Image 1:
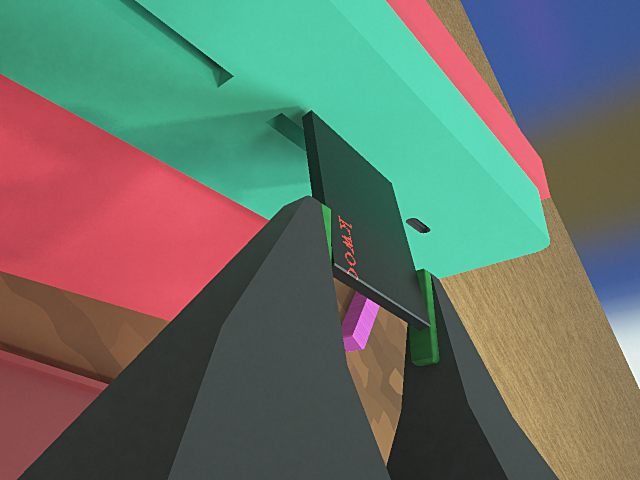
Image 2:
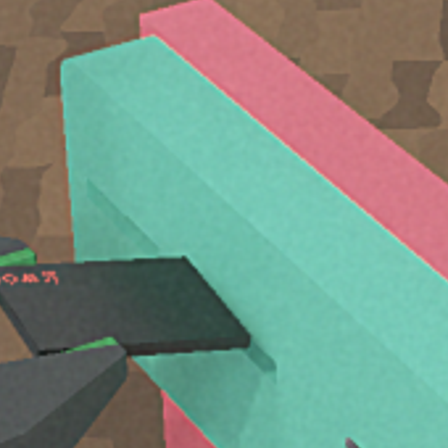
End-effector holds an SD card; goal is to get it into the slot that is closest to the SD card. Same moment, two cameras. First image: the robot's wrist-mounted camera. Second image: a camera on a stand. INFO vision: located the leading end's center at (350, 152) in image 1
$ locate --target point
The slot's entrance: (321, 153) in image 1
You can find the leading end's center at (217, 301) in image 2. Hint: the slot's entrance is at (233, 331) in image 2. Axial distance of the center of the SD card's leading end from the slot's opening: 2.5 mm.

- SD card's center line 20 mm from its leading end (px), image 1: (368, 236)
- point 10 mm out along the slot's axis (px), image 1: (320, 197)
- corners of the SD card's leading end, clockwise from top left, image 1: (301, 116), (311, 109), (391, 182), (382, 188)
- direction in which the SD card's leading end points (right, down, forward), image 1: [-0.10, -0.77, 0.63]
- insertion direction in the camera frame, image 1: [0.00, -0.89, 0.46]
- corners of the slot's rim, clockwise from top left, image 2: (191, 279), (275, 362), (276, 385), (192, 301)
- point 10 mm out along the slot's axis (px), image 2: (172, 351)
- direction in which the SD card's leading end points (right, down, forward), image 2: [0.91, -0.06, 0.41]
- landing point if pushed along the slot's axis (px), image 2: (233, 296)
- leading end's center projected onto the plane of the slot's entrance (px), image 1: (349, 140)
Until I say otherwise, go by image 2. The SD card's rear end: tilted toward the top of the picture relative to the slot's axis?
yes
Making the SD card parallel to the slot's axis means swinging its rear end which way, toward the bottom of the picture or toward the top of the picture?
down
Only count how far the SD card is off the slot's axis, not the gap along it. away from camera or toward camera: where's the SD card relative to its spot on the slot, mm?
toward camera, 4.2 mm
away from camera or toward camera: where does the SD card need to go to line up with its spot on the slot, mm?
away from camera, 4.2 mm
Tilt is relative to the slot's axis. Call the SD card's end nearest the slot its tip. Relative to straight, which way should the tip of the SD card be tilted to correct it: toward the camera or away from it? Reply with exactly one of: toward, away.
toward
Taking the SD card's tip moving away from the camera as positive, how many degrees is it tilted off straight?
3°
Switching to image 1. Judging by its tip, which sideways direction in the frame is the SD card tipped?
Left
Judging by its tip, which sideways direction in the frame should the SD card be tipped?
Right
